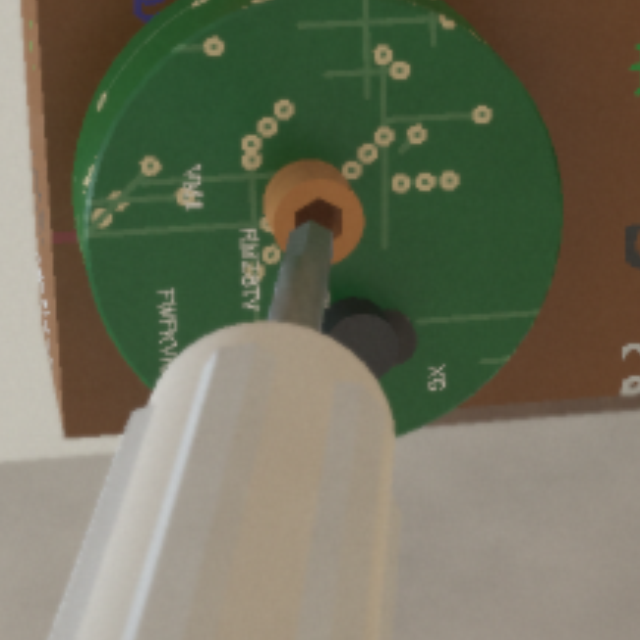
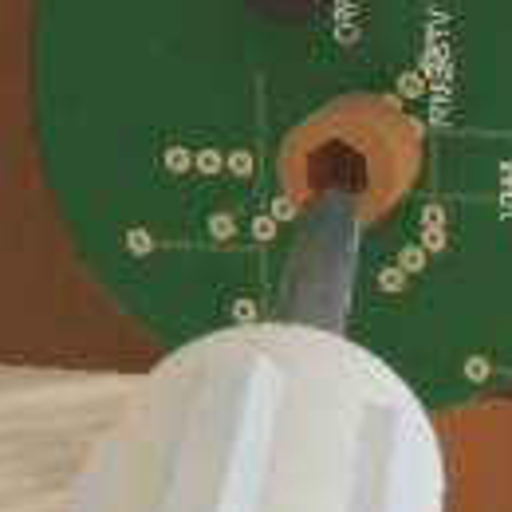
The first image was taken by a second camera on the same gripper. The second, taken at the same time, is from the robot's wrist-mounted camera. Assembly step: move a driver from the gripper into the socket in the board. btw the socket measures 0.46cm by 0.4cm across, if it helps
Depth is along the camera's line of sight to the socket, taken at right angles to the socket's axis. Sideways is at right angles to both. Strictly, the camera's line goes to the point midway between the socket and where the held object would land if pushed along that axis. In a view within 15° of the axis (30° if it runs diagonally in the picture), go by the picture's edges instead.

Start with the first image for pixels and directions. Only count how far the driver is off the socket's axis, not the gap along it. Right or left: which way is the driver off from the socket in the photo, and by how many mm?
Left, 1.3 mm

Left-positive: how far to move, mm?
-1.3 mm

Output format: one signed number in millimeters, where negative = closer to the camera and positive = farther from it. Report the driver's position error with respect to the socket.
-1.5

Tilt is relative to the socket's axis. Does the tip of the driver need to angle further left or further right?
Further left

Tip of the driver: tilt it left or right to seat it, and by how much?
Left by 10.4°

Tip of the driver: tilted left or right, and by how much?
Right by 10.4°

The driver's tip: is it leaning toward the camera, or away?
away
